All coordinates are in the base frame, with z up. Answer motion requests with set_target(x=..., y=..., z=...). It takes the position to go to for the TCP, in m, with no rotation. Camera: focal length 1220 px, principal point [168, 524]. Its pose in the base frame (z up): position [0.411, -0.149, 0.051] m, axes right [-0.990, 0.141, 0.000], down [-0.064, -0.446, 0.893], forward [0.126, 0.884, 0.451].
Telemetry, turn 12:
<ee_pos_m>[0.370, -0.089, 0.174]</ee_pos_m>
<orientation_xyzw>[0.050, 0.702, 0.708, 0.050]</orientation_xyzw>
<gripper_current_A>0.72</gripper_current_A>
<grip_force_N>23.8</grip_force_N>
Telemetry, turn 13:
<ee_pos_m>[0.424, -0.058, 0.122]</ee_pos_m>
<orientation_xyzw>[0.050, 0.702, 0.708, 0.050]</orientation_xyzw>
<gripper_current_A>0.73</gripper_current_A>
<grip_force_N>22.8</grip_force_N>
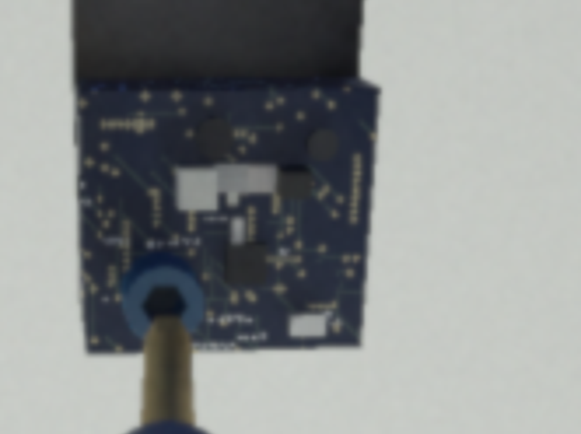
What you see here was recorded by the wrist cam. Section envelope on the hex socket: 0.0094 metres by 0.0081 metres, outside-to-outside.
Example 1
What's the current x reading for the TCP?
0.424
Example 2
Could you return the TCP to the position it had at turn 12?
set_target(x=0.370, y=-0.089, z=0.174)
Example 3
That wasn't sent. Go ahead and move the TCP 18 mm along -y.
set_target(x=0.424, y=-0.076, z=0.122)
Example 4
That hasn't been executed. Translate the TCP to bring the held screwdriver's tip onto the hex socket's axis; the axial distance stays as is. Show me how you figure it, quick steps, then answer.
Now at [0.424, -0.058, 0.122]
Move by [0.000, 0.000, -0.003]
x: 0.424 + 0.000 = 0.424
y: -0.058 + 0.000 = -0.058
z: 0.122 - 0.003 = 0.119
=> set_target(x=0.424, y=-0.058, z=0.119)
